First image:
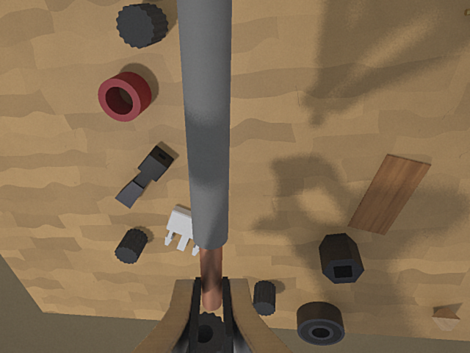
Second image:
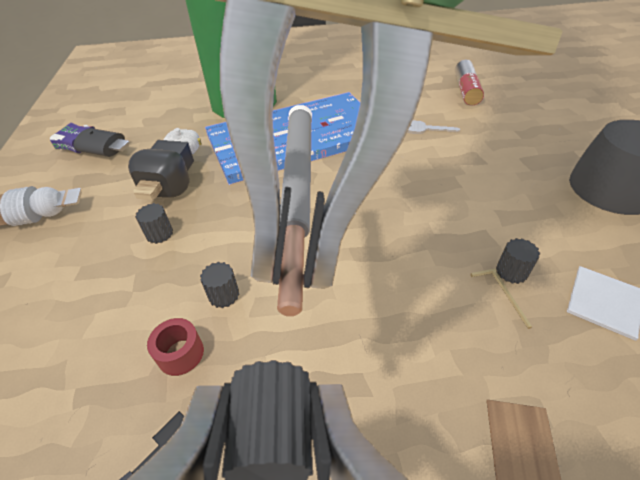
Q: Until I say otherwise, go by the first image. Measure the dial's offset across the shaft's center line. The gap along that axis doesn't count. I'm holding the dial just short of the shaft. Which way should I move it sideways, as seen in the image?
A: Right.
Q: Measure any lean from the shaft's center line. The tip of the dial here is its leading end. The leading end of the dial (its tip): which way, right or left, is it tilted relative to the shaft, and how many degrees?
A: Left, 3°
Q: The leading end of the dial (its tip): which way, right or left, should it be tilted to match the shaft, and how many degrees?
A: Right, 3°
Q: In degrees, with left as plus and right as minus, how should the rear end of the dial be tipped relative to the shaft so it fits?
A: +3°
